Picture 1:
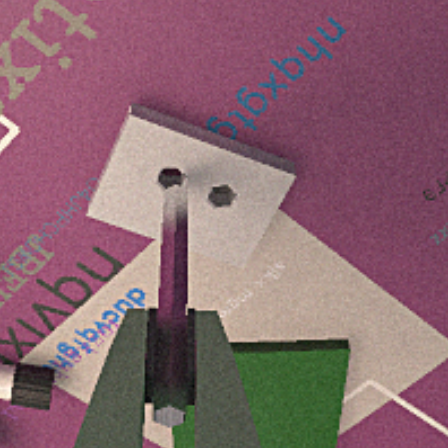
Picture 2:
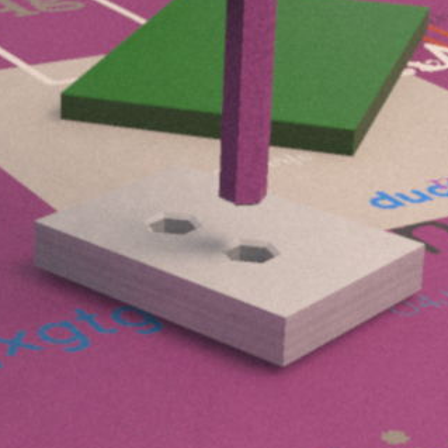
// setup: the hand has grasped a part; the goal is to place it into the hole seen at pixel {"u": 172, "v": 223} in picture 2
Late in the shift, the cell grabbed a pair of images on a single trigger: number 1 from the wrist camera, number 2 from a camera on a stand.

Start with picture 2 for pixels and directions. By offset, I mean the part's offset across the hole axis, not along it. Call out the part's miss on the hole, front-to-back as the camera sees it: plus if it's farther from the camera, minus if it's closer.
-9.3 mm

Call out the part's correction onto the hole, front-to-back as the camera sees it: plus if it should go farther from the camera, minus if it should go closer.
+9.3 mm

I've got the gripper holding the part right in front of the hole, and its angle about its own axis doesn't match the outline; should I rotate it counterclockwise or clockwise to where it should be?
Rotate it 22° clockwise.

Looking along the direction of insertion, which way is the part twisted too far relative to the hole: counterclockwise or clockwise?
counterclockwise

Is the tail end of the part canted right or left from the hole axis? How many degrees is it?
0°

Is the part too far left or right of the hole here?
right

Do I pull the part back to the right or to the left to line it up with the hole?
left
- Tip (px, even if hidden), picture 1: (176, 195)
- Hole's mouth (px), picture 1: (222, 197)
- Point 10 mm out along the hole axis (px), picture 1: (223, 218)
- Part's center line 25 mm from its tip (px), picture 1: (174, 251)
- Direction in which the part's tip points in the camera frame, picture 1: [0.01, -0.44, 0.90]
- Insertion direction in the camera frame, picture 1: [0.01, -0.44, 0.90]
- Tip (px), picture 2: (242, 198)
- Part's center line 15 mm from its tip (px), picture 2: (247, 100)
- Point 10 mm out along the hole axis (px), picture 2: (174, 162)
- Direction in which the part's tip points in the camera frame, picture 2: [-0.02, 0.93, 0.37]
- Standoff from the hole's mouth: 8.2 mm
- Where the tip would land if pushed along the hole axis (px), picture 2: (240, 250)
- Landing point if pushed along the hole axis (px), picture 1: (176, 178)
